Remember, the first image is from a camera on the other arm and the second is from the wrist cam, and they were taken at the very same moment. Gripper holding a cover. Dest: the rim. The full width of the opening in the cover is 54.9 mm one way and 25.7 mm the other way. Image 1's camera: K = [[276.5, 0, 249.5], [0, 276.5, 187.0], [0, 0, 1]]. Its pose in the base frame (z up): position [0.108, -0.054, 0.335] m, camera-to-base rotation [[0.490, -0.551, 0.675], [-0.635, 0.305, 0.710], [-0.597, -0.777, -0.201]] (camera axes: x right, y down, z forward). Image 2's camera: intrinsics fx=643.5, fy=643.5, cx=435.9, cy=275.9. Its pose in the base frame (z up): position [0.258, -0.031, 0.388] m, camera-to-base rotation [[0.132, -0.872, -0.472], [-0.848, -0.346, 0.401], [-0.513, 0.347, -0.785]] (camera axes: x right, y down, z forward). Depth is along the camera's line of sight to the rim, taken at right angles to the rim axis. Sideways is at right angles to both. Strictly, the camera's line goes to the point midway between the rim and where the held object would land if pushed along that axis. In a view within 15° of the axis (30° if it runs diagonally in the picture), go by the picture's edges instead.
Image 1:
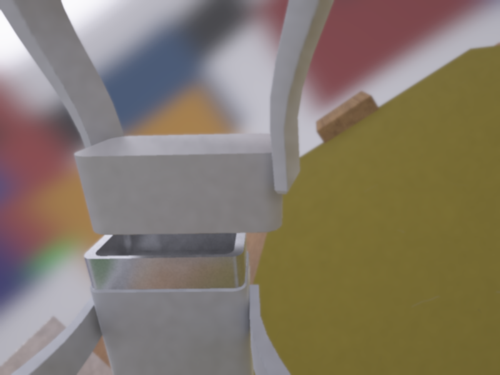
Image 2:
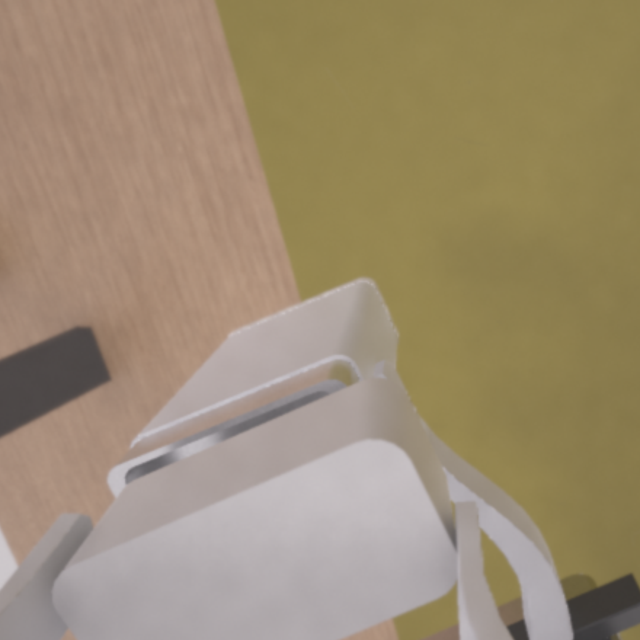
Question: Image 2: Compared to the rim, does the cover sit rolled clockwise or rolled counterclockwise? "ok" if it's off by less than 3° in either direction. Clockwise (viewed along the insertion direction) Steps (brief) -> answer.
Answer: Across its leading end, its midline runs from (145,555) to (426,434)
Matched to the rim, that would run from (144,552) to (427,436)
So it's rolled about 1° counterclockwise
=> ok
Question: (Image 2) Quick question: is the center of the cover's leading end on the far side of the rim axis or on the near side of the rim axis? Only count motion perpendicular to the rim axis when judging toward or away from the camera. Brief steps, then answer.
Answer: Image 2: leading end at (285,495), rim at (247,474)
Image 1: leading end at (194,211), rim at (171,238)
Let g be the gap along the axis, d the offset away from image 2's camera, and s the offset to the right in image 2
s ≈ 8.5 mm
In image 2 it looks 0.7 mm out along the axis: 0.53 g + 0.85 d - 0.05 s = 0.7
In image 1 it looks 7.6 mm out along the axis: 0.89 g - 0.18 d - 0.43 s = 7.6
Solving: g = 11.5 mm, d = -5.8 mm
=> near side
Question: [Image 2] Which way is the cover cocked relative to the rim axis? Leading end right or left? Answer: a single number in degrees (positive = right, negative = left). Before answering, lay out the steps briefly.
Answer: Leading end at (285,495)
20 mm back along its center line: (264,564)
If it were straight, that would be at (261,561)
The difference has a component of 4.2 px right
At about 6.21 px/mm, that's 4.2 / 6.21 = 0.7 mm
Its back end leans asin(0.7 / 20) = 2° that way, so its leading end points left
=> -2
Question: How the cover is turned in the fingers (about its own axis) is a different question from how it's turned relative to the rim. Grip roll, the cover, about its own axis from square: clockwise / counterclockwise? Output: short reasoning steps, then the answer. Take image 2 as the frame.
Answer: Across its leading end, its midline runs from (145,555) to (426,434)
Square in the fingers, that would run from (126,505) to (439,485)
So it's rolled about 22° counterclockwise
=> counterclockwise
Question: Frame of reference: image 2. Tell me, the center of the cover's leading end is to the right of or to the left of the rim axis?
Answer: right
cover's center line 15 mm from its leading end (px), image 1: (189,170)
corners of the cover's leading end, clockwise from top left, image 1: (85,235), (127,196), (276,194), (284,232)
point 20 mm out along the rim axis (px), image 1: (164,187)
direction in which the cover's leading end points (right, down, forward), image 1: [0.02, 0.93, 0.36]
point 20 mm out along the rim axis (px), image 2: (219,531)
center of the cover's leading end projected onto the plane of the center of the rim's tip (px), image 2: (295,465)
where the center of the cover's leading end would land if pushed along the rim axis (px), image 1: (197,241)
